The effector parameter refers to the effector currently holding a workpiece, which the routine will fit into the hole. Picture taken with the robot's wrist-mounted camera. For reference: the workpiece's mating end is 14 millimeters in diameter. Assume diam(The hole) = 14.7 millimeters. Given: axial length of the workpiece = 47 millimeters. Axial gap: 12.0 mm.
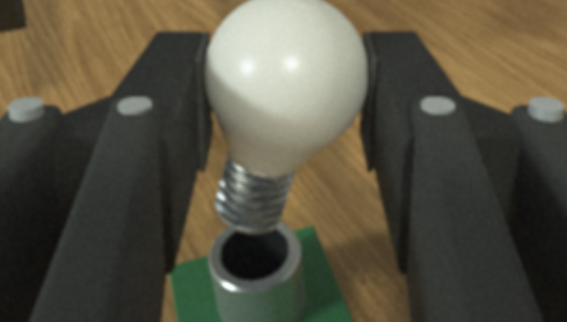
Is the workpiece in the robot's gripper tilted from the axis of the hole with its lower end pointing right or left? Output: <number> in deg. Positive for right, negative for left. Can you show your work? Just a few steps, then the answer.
Lower end at (247, 211)
30 mm back along its center line: (284, 81)
If it were straight, that would be at (229, 91)
The difference has a component of 56.5 px right
At about 5.47 px/mm, that's 56.5 / 5.47 = 10.3 mm
Its tail end leans asin(10.3 / 30) = 20° that way, so its lower end points left
Answer: -20
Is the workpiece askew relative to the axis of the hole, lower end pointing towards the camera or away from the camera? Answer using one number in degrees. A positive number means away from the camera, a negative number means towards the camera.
-6
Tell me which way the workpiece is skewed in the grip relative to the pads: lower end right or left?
Left
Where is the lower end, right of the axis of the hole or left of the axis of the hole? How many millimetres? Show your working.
Lower end at (247, 211), hole at (254, 251)
Gap along the axis ≈ 12.0 mm
Pushed straight in, it lands at (254, 252)
Its miss has a component of 0.4 px left
Scale that way ≈ 4.81 px/mm
Offset = 0.4 / 4.81 = 0.1 mm
Answer: Left, 0.1 mm
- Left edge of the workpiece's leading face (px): (215, 208)
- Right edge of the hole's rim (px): (288, 244)
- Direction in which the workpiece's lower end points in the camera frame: [-0.24, 0.91, 0.33]
